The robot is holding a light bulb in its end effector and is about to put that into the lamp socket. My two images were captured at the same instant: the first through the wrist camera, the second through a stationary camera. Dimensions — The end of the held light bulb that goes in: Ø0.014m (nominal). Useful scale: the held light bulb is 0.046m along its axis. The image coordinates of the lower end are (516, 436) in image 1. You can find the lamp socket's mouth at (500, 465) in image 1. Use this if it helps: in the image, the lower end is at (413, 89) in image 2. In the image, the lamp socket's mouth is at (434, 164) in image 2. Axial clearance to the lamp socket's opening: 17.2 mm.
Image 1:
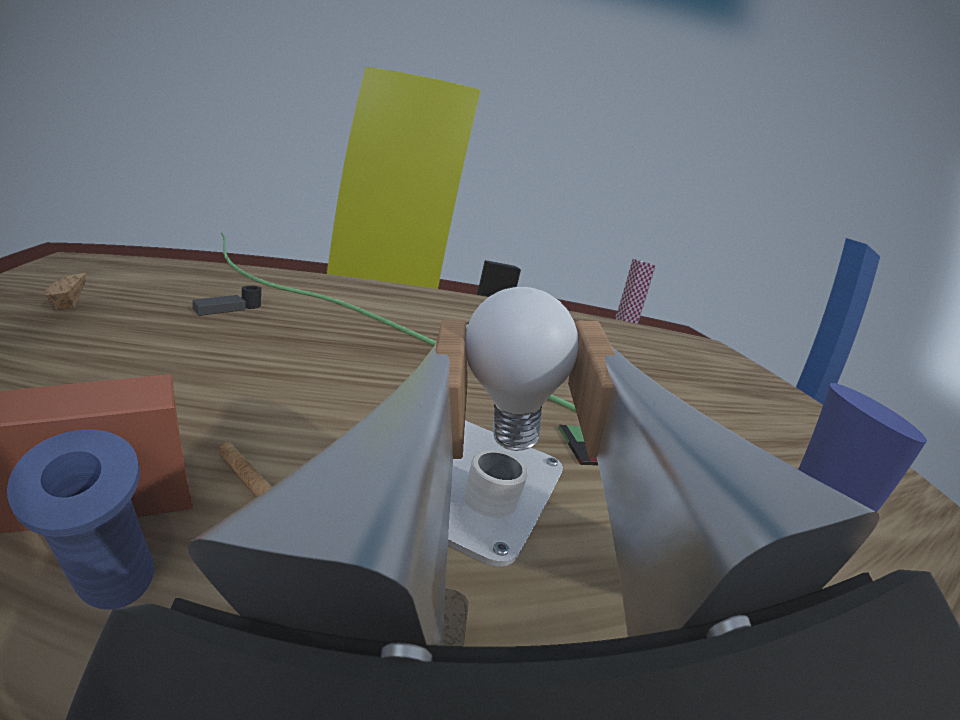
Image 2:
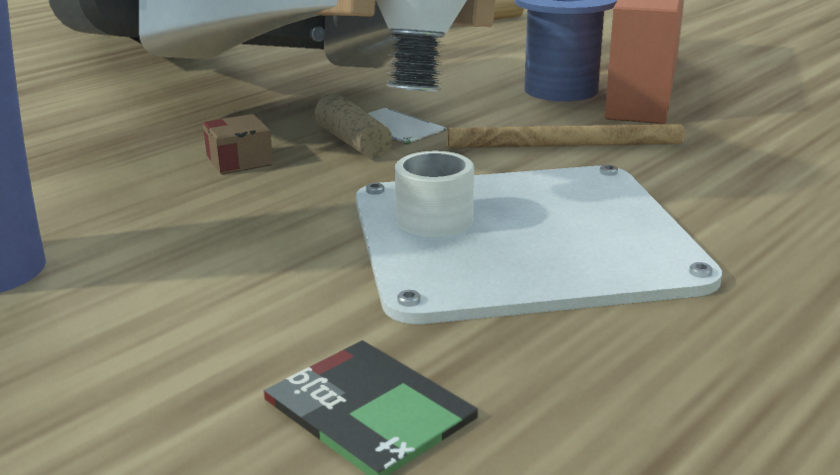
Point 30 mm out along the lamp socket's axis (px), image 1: (523, 386)
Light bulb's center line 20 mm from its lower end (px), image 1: (519, 380)
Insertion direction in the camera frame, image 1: [-0.21, 0.91, 0.35]
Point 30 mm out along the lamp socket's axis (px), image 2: (433, 44)
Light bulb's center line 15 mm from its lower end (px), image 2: (417, 26)
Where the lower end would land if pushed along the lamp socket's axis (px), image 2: (414, 155)
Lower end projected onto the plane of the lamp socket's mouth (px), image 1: (502, 480)
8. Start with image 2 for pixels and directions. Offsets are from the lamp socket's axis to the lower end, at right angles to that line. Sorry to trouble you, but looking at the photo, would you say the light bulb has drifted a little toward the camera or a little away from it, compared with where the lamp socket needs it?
away
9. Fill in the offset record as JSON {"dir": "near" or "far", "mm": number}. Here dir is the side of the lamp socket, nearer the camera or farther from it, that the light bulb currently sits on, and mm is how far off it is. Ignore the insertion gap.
{"dir": "far", "mm": 6.7}
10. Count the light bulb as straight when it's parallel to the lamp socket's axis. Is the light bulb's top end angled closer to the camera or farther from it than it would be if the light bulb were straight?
It's angled farther from the camera.
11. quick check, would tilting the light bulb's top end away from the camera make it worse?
yes
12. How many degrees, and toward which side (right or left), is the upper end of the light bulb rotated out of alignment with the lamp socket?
5° to the right
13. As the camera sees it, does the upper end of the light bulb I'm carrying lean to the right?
Yes
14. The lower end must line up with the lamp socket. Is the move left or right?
Right
